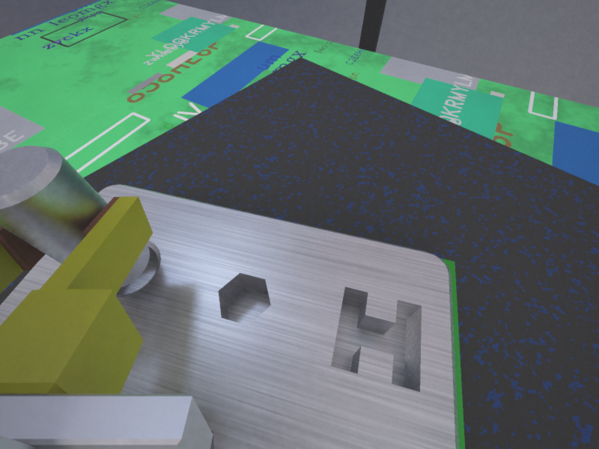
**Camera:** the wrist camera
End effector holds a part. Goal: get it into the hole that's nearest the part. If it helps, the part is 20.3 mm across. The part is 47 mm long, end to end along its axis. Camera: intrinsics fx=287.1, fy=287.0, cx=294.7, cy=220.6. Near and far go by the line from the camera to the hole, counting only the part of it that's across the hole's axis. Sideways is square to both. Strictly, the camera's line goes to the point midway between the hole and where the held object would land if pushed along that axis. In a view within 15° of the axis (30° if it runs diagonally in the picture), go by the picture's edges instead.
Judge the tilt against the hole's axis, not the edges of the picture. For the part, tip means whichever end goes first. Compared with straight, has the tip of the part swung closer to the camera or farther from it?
closer
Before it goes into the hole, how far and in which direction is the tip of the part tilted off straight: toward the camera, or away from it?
3° toward the camera
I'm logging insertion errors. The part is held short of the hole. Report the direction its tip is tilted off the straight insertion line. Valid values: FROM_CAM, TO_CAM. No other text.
TO_CAM
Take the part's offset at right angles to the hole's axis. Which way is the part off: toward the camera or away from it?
Toward the camera, 3.7 mm.
